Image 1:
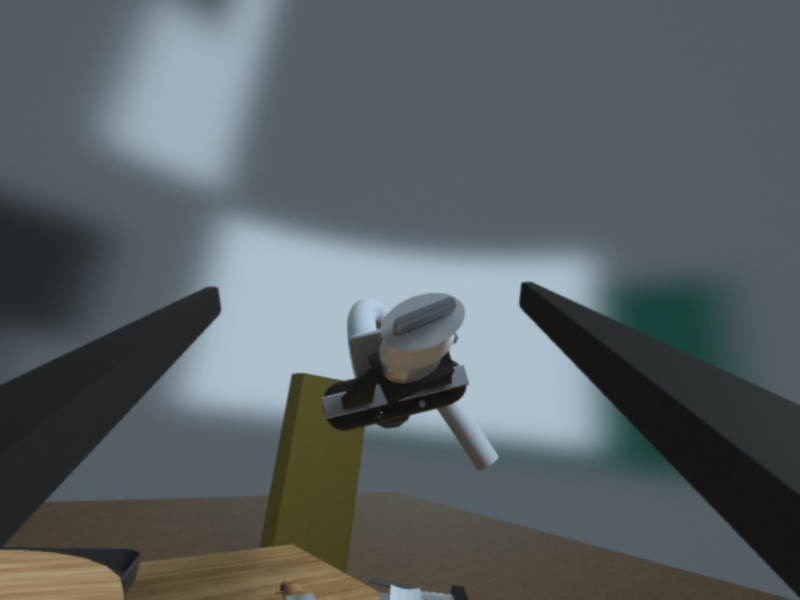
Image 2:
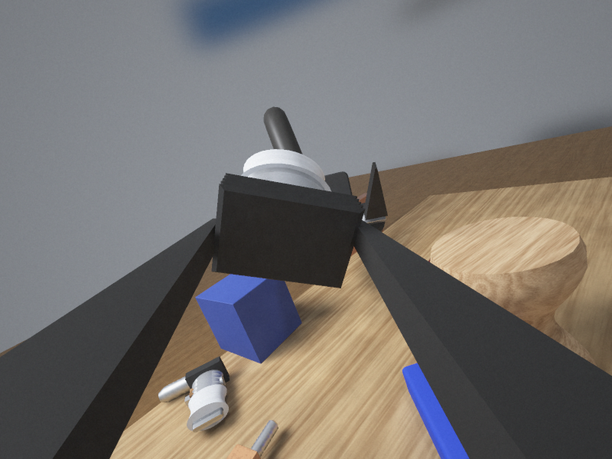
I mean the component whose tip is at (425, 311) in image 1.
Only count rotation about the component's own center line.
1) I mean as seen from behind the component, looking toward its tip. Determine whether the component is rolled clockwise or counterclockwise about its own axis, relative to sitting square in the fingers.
Clockwise

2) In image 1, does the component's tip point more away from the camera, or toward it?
Toward
